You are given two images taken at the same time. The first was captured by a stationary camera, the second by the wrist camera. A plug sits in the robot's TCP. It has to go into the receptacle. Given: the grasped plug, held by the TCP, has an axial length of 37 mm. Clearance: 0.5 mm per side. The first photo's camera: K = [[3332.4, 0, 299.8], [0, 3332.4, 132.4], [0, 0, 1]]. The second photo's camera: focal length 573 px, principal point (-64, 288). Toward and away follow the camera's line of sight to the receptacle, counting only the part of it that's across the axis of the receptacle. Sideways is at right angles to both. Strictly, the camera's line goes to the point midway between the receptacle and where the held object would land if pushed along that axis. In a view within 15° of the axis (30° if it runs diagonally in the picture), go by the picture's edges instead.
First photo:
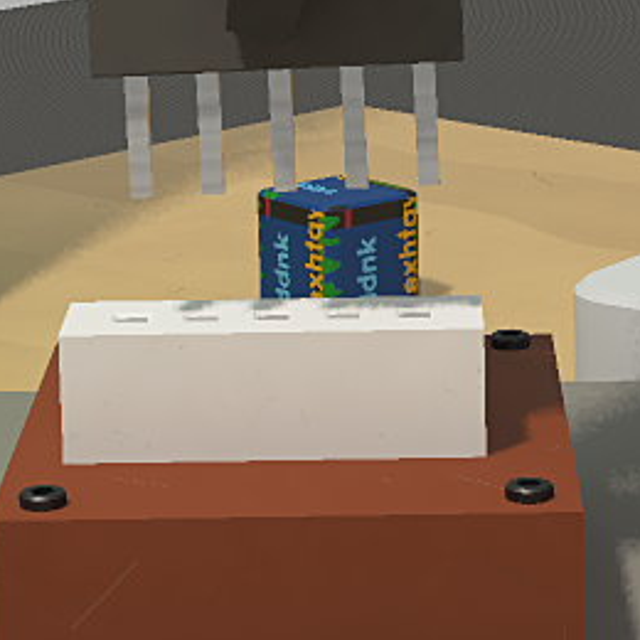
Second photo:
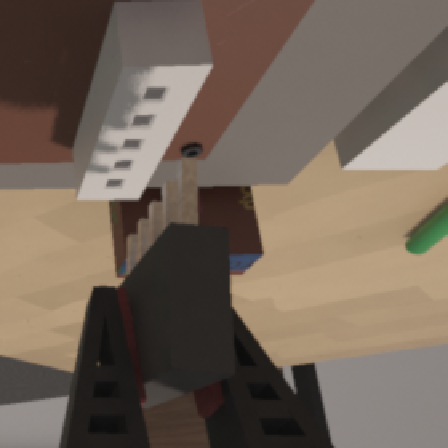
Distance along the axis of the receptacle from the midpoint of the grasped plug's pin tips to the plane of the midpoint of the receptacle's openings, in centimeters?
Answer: 1.50 cm

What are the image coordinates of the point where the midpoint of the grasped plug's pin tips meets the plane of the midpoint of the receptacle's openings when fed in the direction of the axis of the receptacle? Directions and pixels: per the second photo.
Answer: (148, 139)

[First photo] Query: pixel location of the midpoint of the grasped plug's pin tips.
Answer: (285, 190)

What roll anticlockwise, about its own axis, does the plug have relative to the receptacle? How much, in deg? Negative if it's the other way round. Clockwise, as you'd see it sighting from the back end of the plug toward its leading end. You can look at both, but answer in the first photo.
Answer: -1

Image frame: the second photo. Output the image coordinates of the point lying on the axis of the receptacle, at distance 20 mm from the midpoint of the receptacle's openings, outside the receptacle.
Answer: (142, 231)

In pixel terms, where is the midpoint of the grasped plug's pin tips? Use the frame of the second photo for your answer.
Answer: (156, 204)

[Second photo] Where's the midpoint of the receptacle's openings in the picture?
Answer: (132, 145)

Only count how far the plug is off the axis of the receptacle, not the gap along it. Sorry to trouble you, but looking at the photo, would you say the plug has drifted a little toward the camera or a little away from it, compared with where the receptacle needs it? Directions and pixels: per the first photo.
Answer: toward

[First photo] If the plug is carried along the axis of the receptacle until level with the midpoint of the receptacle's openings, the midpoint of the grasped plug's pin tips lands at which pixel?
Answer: (289, 321)

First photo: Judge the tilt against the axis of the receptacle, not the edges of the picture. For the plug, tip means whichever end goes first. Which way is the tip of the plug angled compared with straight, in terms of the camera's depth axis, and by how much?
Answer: Toward the camera, 6°

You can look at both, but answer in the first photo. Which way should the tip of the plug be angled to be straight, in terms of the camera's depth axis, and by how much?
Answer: Away from the camera, 6°

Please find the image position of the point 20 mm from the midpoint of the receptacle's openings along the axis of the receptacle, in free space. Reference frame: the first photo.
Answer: (268, 141)

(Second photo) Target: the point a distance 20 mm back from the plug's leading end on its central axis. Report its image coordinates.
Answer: (157, 300)

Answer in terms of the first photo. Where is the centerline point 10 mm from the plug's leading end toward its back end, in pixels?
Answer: (281, 100)

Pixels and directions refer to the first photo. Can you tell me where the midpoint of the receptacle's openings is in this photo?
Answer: (273, 315)

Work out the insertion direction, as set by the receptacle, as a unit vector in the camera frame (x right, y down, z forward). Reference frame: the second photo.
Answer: [0.01, -0.94, 0.34]
